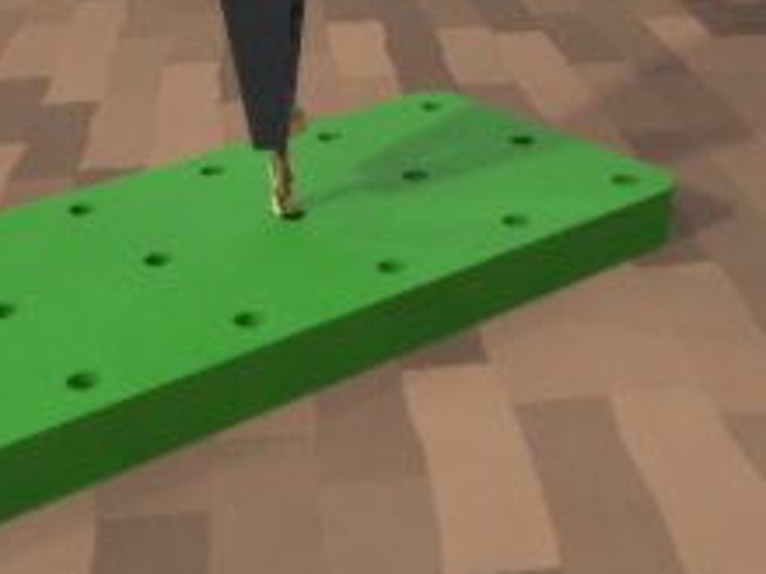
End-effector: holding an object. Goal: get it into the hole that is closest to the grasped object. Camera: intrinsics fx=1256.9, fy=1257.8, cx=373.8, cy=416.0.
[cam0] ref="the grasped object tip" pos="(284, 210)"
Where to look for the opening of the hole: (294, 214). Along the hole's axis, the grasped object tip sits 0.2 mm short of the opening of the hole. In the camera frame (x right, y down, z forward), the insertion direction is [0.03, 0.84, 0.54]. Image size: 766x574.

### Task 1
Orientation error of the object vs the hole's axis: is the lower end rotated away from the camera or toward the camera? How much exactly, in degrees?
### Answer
Hard to tell from this view: probably between 16 degrees toward and 17 degrees away. A closer look or another angle would help.
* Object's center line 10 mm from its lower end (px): (281, 158)
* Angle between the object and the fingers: 10 degrees
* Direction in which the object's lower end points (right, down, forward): [0.03, 0.84, 0.54]
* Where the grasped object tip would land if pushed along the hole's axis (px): (284, 210)
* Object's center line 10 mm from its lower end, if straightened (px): (281, 158)
